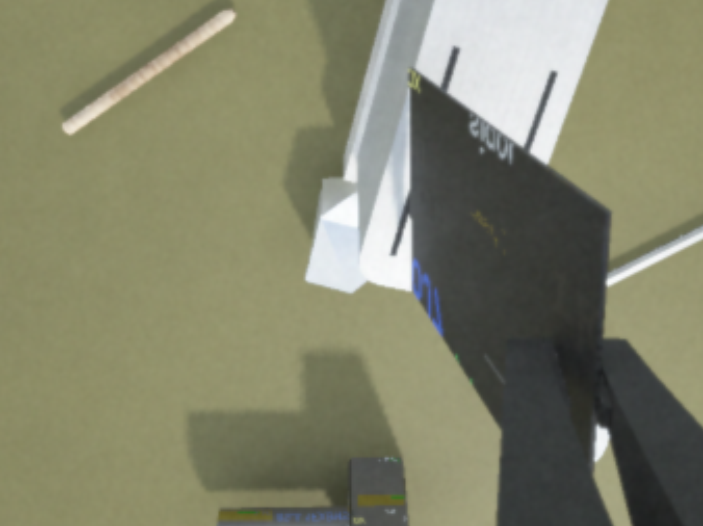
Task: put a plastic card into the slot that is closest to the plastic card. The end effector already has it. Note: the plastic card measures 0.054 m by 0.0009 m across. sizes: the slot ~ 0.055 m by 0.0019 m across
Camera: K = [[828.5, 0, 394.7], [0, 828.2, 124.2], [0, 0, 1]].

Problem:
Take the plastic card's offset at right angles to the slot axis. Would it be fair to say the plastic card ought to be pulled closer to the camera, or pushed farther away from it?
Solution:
pulled

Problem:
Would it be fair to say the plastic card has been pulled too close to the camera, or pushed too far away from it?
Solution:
pushed

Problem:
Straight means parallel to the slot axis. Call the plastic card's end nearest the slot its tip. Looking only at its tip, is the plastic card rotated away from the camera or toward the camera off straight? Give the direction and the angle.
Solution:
Away from the camera, 3°

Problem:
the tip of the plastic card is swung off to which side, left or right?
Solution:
left

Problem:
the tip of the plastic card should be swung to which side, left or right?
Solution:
right

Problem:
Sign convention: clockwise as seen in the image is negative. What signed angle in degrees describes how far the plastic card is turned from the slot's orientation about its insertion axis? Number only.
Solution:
15

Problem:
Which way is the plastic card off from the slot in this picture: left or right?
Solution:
left

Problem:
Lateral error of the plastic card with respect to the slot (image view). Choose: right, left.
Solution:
Left
